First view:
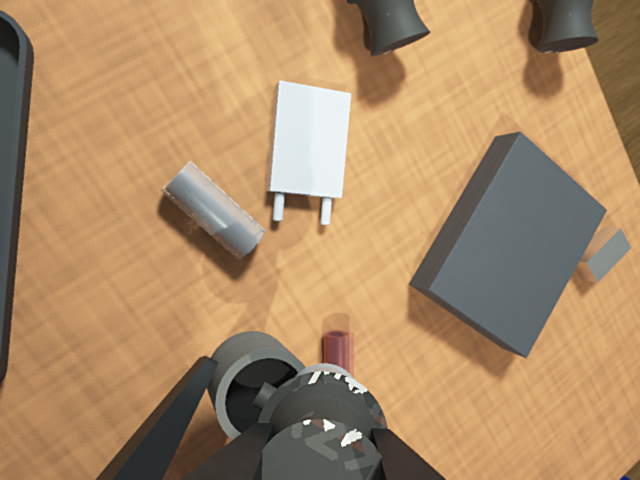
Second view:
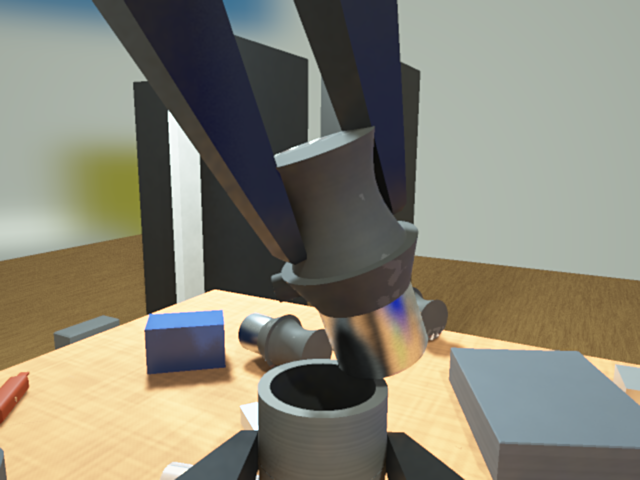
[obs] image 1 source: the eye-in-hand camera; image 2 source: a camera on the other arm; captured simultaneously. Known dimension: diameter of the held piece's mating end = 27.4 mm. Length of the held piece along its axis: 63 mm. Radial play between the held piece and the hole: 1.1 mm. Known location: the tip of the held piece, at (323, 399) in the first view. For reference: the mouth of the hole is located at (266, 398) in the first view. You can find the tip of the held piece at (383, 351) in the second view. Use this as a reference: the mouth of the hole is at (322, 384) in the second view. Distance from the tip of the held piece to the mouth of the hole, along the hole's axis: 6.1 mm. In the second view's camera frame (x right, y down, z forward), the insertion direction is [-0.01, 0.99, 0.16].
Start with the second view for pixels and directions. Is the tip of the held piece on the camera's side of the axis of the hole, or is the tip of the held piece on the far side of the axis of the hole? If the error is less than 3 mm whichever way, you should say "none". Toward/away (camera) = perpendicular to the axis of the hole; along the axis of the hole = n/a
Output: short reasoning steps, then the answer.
The second view: tip at (383, 351), hole at (322, 384)
The first view: tip at (323, 399), hole at (266, 398)
Let g be the gap along the axis, d the offset away from the second view's camera, and s the offset to the right in the second view
s ≈ 17.0 mm
In the second view it looks 9.5 mm out along the axis: 0.9 g + 0.43 d - 0.03 s = 9.5
In the first view it looks 16.5 mm across the axis (right is positive): 0.91 d + 0.4 s = 16.5
Solving: g = 6.0 mm, d = 10.7 mm
=> Far side
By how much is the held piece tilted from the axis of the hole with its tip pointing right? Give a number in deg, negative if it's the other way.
19
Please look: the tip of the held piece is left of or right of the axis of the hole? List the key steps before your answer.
Tip at (383, 351), hole at (322, 384)
Gap along the axis ≈ 6.1 mm
Pushed straight in, it lands at (382, 371)
Its miss has a component of 59.4 px right
Scale that way ≈ 3.49 px/mm
Offset = 59.4 / 3.49 = 17.0 mm
=> Right
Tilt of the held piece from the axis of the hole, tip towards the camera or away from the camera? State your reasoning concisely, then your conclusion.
If it were straight, the held piece would be seen about 68° from end-on
It's seen about 59° from end-on
Its rear end leans 68 - 59 = 9° towards the camera, so its tip points away from the camera
=> Away
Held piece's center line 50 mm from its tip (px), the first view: (321, 463)
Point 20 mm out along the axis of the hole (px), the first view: (280, 420)
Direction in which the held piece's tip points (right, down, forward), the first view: [0.02, -0.01, 1.00]
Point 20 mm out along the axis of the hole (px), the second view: (323, 315)
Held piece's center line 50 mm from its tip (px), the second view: (329, 194)
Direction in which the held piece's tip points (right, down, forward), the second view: [0.32, 0.90, 0.29]
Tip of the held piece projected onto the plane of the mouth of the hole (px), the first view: (318, 394)
